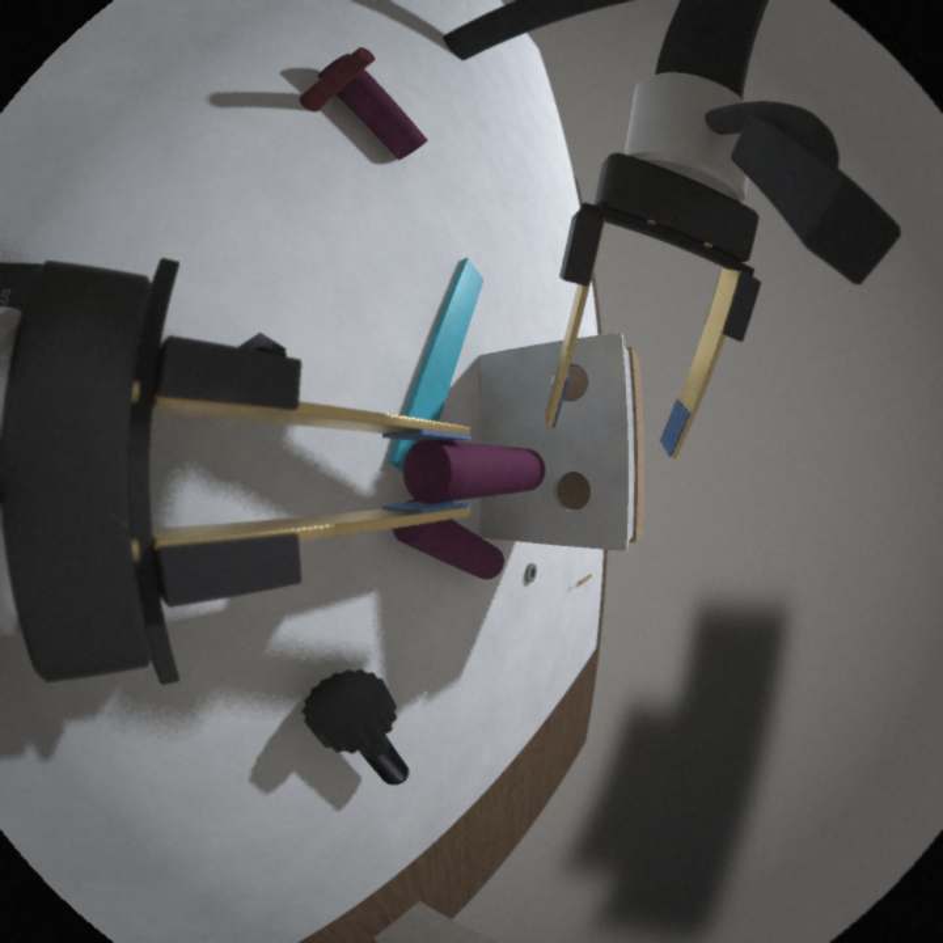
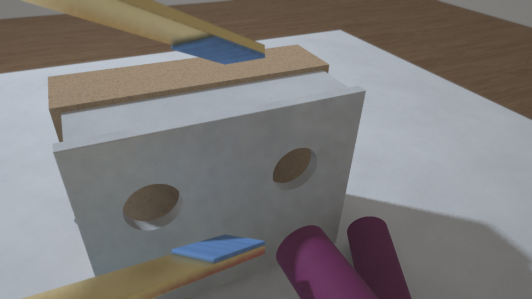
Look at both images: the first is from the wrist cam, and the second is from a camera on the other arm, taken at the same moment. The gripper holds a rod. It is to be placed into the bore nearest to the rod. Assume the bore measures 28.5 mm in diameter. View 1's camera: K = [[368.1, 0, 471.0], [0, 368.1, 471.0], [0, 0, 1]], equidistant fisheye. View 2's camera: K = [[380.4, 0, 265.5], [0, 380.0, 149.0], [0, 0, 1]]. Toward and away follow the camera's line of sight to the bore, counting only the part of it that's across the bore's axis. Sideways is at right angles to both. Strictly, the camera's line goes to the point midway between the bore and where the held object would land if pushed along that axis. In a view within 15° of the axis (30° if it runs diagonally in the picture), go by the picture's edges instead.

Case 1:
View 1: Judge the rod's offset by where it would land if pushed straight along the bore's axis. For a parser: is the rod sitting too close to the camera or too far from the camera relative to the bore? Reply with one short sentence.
It is too far from the camera.

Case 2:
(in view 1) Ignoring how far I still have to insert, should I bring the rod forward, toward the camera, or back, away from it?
I should bring it forward.

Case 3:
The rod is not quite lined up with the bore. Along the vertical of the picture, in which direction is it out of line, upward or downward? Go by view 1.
Upward

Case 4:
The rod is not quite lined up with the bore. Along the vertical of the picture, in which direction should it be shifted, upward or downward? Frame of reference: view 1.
Downward

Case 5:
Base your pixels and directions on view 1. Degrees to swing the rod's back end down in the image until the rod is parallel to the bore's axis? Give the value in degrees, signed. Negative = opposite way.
0
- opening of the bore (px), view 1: (571, 491)
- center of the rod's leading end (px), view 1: (525, 469)
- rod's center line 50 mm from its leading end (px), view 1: (484, 470)
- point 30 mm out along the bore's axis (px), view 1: (556, 493)
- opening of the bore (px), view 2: (295, 169)
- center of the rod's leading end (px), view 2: (300, 246)
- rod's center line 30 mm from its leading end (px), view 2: (334, 293)
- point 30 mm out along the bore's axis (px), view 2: (324, 202)
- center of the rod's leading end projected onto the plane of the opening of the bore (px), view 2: (269, 203)
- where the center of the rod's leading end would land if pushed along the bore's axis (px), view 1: (546, 469)
